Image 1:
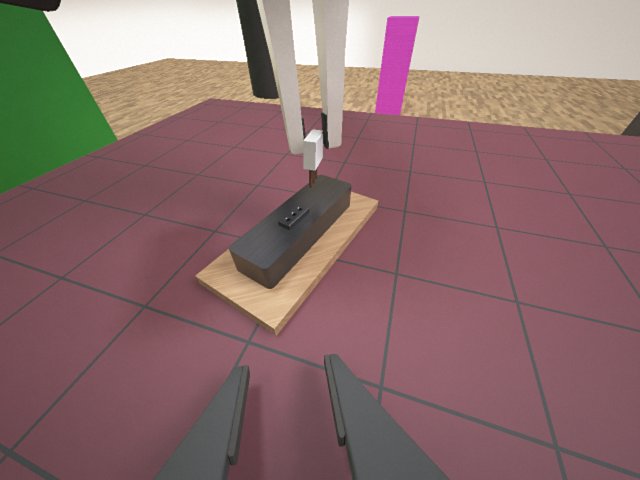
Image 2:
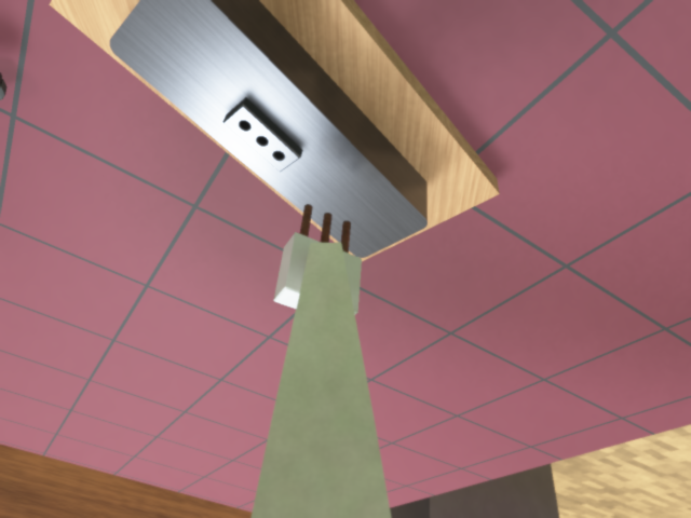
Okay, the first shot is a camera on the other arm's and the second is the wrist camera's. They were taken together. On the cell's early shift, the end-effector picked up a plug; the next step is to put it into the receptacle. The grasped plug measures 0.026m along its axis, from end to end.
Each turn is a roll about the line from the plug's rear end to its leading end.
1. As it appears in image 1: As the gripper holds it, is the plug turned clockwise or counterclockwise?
clockwise
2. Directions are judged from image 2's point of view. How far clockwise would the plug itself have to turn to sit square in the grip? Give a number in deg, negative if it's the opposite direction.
-29
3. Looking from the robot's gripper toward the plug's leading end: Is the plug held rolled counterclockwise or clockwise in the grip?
clockwise
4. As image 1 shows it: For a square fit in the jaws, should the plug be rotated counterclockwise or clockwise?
counterclockwise
